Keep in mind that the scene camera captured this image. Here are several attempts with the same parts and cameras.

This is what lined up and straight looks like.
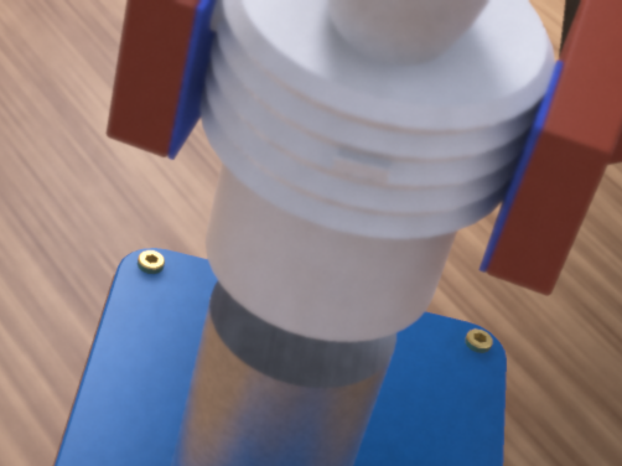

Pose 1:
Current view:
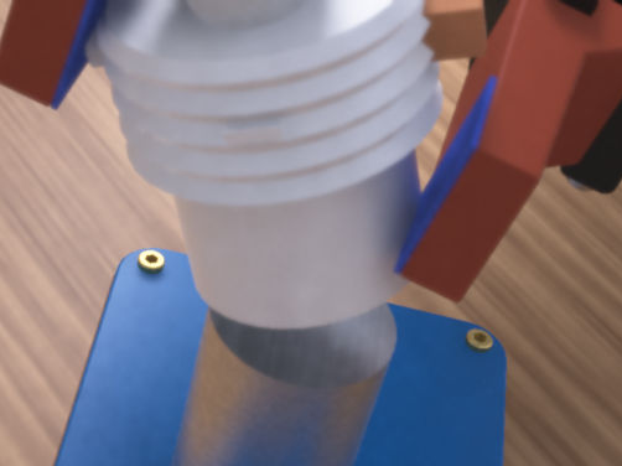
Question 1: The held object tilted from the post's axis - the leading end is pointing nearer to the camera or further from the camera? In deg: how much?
nearer, 2.5°
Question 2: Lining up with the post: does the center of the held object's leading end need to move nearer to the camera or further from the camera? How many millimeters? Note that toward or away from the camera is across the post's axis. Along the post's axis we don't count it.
further, 1.2 mm
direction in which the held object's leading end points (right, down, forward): [0.17, 0.79, 0.58]

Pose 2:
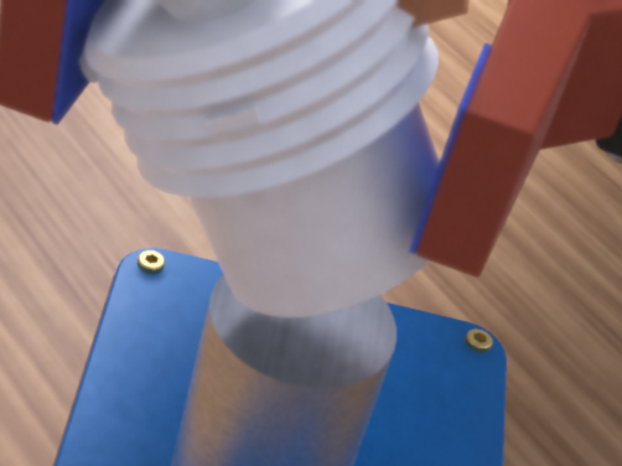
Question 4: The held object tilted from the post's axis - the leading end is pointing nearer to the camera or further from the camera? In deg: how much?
nearer, 2.9°
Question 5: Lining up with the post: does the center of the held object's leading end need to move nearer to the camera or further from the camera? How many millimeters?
further, 0.3 mm
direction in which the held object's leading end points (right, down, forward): [0.35, 0.78, 0.52]

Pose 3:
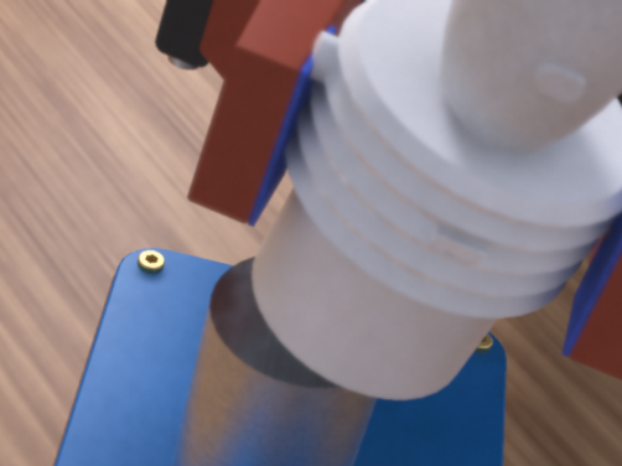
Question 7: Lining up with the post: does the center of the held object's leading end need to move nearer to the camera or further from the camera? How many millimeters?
further, 1.5 mm
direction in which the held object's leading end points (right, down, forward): [-0.37, 0.65, 0.66]

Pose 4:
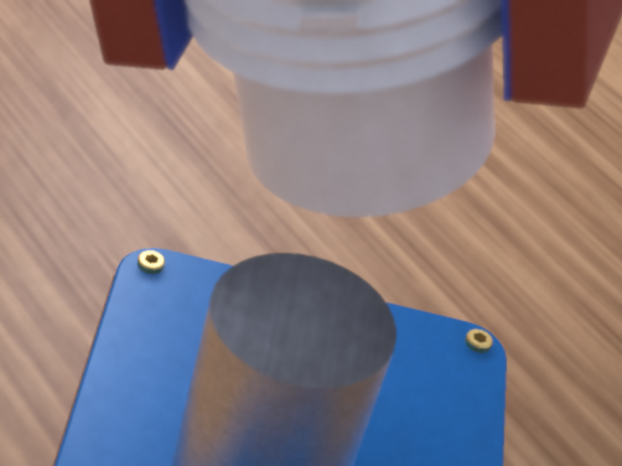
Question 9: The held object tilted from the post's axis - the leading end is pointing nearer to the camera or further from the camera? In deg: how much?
further, 4.3°
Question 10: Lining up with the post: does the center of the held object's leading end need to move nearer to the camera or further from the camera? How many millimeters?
nearer, 2.5 mm
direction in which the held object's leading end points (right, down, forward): [0.12, 0.72, 0.68]
